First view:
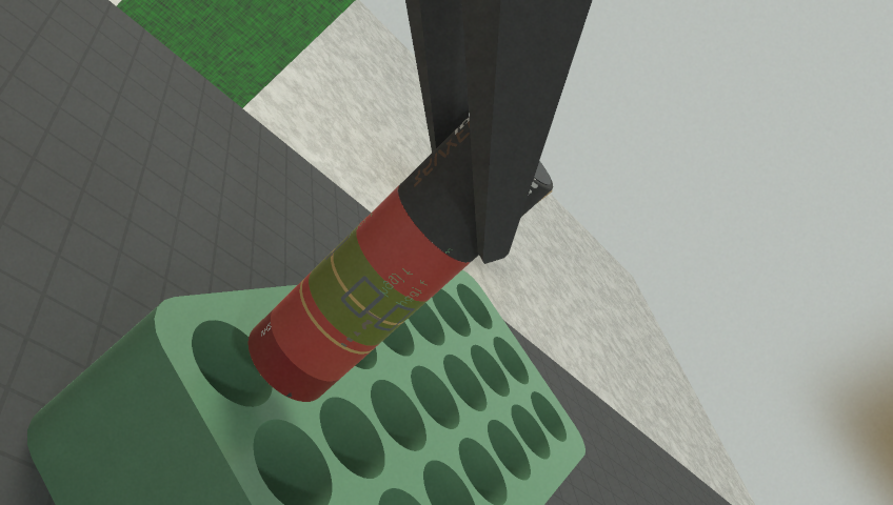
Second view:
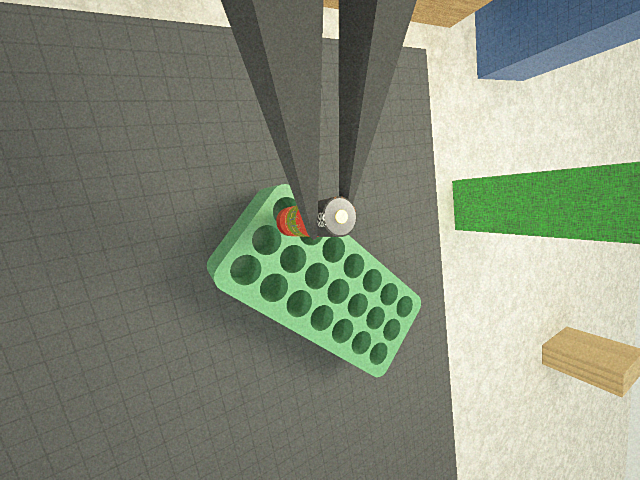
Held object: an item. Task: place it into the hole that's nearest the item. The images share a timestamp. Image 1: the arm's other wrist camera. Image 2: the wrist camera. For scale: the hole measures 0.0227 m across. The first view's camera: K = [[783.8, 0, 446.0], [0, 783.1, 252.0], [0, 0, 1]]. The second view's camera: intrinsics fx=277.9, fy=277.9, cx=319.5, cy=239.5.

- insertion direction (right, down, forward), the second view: [-0.47, -0.10, 0.88]
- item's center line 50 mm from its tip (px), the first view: [443, 215]
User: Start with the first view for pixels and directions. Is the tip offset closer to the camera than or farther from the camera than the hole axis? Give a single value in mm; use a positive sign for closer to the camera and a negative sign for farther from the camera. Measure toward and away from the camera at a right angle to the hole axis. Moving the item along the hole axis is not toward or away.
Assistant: -1
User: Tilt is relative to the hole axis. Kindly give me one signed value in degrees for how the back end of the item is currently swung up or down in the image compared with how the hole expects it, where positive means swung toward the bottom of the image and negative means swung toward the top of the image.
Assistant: -4°
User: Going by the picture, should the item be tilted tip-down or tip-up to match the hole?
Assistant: tip-up
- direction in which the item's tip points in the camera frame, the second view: [-0.47, -0.02, 0.88]
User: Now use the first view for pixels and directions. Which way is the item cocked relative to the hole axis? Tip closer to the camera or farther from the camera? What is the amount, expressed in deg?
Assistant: farther, 2 degrees
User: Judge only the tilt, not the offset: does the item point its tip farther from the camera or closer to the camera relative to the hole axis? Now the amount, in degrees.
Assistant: farther, 2 degrees
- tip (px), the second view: [289, 221]
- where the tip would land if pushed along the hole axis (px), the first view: [257, 385]
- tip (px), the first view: [286, 362]
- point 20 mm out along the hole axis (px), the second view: [297, 212]
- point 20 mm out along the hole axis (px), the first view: [295, 312]
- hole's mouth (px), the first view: [233, 362]
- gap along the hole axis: 10 mm
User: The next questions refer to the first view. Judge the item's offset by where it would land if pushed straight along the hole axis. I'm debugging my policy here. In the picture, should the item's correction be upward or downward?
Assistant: Upward
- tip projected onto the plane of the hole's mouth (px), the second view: [285, 221]
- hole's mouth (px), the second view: [286, 211]
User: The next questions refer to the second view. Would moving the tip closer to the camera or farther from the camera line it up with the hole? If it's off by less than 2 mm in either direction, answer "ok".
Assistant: ok
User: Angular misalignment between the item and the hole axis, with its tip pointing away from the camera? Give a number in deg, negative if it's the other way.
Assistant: 0
